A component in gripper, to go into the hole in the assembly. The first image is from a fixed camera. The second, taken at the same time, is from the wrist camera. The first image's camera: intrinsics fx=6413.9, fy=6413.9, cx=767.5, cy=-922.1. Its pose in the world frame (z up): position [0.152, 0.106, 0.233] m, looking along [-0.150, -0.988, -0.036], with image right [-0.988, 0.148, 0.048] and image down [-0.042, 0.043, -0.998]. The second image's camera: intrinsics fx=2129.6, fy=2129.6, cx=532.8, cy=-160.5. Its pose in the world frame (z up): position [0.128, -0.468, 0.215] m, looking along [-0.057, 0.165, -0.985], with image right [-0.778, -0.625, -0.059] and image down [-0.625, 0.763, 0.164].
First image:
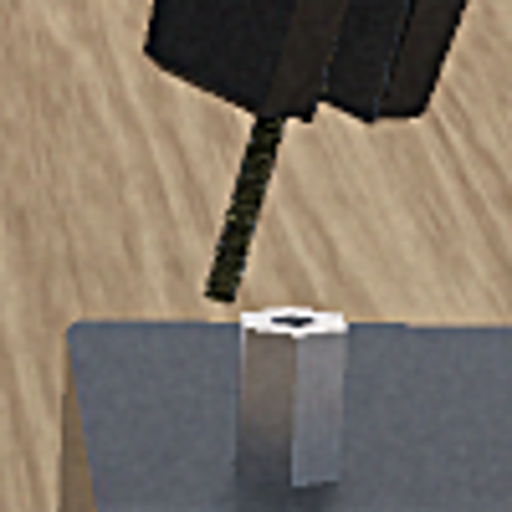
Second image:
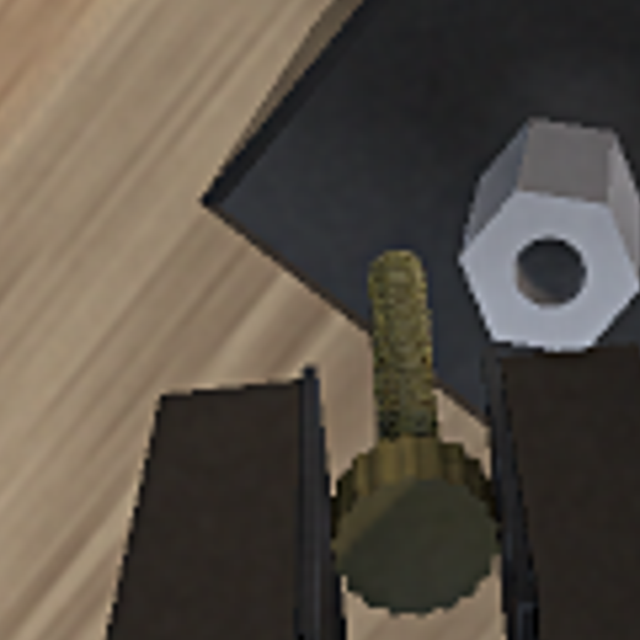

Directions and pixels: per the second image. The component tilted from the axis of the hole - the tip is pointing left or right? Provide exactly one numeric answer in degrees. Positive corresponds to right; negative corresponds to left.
-11
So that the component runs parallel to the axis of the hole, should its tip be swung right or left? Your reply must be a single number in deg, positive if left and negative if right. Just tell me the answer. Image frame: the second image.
-11
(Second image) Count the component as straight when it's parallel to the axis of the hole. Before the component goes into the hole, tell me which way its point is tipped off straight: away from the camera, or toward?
Toward
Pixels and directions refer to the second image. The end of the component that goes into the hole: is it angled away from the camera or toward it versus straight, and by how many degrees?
Toward the camera, 8°
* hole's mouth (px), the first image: (293, 321)
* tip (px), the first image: (218, 298)
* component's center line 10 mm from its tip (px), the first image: (251, 184)
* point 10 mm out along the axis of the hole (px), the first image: (298, 204)
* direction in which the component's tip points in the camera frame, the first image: [-0.28, 0.96, 0.03]
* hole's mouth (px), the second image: (549, 272)
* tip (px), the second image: (396, 273)
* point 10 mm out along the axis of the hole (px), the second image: (539, 347)
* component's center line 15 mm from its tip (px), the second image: (408, 443)
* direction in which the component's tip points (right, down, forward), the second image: [-0.10, -0.33, 0.94]
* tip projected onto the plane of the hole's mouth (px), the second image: (402, 254)
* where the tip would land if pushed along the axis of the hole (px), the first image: (217, 332)
